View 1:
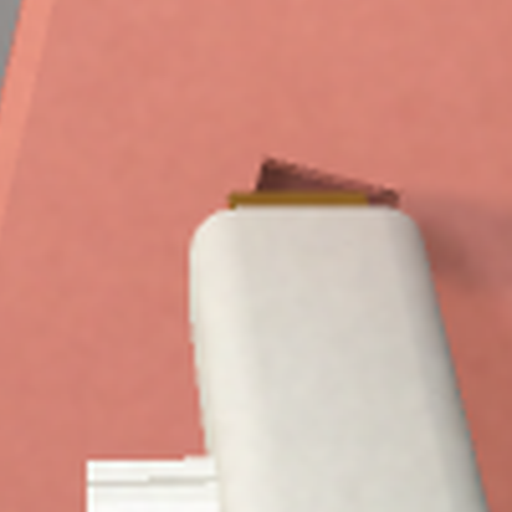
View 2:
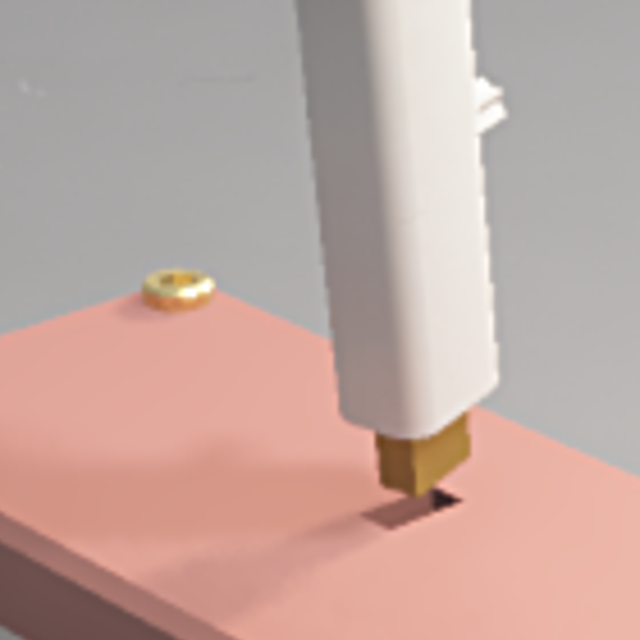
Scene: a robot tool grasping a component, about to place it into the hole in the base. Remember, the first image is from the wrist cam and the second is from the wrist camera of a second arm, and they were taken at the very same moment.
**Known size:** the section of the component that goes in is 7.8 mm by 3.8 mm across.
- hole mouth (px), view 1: x=323, y=206
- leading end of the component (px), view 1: x=295, y=221
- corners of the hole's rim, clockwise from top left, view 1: x=264, y=156, x=400, y=192, x=381, y=254, x=246, y=219
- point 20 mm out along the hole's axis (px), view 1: x=321, y=389
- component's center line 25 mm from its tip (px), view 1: x=338, y=458
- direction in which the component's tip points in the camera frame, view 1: [-0.12, -0.66, 0.74]
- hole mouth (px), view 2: x=411, y=507
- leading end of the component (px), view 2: x=426, y=472
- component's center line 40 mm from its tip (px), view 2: x=384, y=18
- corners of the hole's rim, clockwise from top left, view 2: x=357, y=514, x=432, y=485, x=465, y=500, x=390, y=530
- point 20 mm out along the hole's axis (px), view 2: x=404, y=282
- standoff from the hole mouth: 3 mm
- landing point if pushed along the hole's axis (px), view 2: x=427, y=501
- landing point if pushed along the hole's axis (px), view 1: x=295, y=198
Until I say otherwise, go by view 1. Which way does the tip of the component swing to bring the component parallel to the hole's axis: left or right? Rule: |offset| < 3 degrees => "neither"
right
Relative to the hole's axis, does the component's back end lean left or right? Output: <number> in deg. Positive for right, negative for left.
6
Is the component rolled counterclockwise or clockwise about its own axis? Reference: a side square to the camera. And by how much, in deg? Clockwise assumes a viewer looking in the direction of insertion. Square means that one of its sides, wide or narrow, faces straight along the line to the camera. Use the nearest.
clockwise, 11 degrees
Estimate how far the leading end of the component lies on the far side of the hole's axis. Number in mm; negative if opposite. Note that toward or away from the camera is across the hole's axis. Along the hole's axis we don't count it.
0
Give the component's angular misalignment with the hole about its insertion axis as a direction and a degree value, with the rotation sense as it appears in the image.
anticlockwise 14 deg
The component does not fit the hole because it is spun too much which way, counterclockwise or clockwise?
counterclockwise
